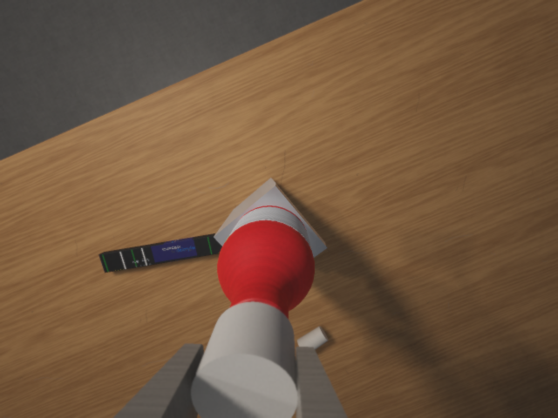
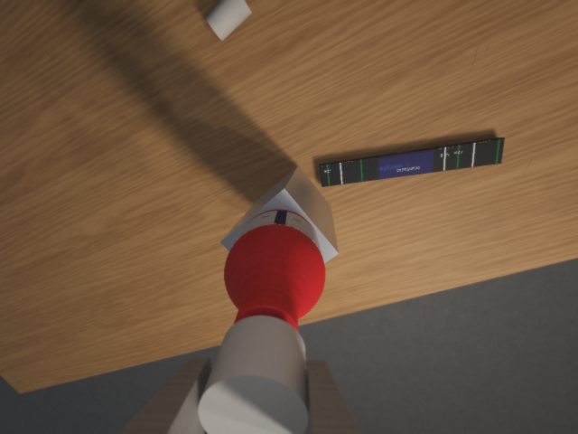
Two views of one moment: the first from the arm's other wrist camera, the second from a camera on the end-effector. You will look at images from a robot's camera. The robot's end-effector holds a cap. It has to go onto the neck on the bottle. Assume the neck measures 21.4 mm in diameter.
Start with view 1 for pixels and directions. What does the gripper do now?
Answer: Move the cap 1 mm to the far side. Then slide it straight on.
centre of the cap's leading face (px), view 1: (254,336)
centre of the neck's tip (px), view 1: (256,326)
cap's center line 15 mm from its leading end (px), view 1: (246,380)
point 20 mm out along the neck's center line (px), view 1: (247,383)
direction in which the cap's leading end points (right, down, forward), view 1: [0.03, -0.25, 0.97]
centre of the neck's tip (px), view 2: (264,334)
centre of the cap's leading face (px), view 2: (263,349)
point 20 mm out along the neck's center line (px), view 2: (255,394)
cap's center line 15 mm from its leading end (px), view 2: (255,398)
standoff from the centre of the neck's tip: 5 mm
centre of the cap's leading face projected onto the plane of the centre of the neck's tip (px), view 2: (265,337)
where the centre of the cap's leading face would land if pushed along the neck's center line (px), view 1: (256,324)
